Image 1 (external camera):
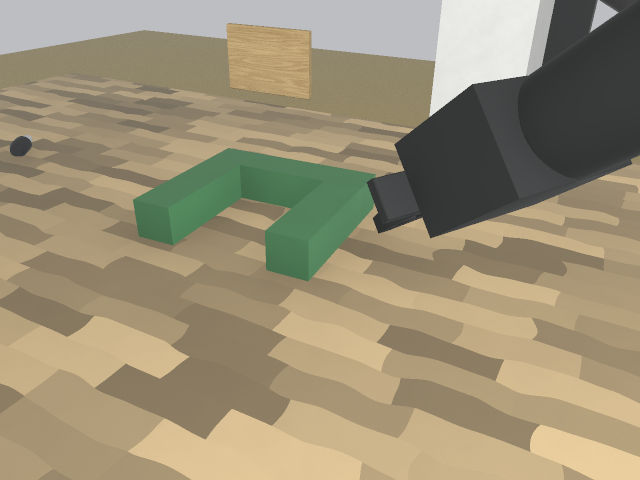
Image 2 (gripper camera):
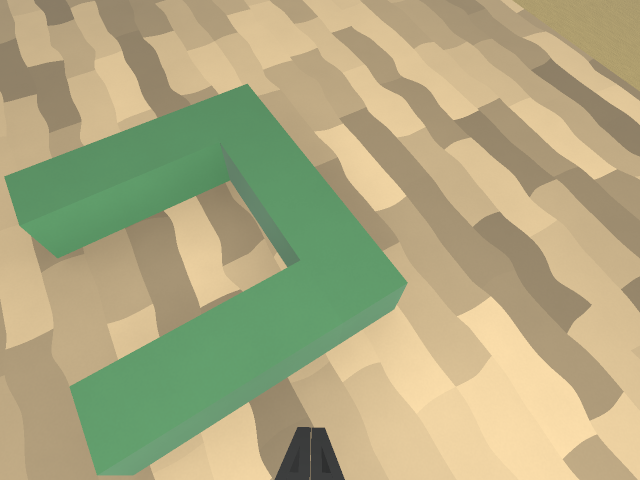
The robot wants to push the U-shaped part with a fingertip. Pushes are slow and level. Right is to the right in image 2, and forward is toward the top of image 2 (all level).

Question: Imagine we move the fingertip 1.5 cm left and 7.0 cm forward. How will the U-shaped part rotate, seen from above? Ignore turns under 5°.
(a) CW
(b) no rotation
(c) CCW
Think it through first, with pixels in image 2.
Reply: The push goes from (310, 440) to (274, 247).
In image 2, it goes mostly up.
The center of mass is at (222, 232). Projected to the push's height, it's at (220, 227).
The push's line passes right of the center of mass.
Pushing up, right of the center of mass, turns it counterclockwise.
Answer: c

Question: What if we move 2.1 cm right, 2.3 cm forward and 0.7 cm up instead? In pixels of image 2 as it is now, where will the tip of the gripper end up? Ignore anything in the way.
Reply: (376, 361)
